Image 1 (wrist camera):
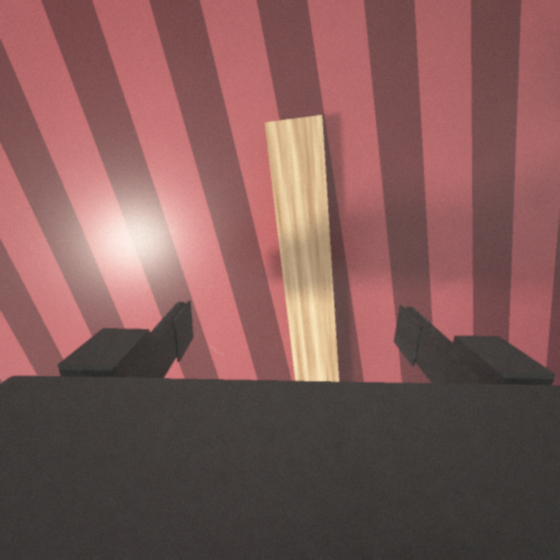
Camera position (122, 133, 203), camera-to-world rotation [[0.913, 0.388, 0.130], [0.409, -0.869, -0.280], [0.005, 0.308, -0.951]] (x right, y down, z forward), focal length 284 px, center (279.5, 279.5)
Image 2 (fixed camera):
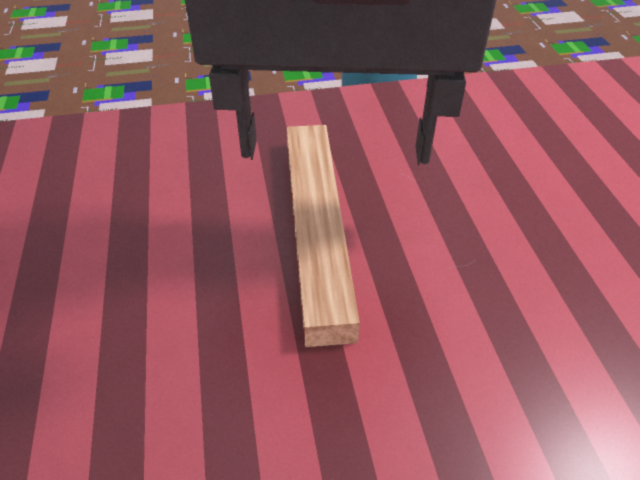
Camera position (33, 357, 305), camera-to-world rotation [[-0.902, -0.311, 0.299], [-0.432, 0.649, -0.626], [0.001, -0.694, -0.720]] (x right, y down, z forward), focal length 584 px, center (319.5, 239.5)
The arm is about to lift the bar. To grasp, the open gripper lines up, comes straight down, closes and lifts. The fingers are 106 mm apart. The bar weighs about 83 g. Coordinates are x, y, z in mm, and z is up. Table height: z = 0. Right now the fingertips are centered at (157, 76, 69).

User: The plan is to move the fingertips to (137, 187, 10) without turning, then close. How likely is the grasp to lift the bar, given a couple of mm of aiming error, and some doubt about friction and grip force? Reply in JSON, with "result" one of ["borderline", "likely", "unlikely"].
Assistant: {"result": "borderline"}
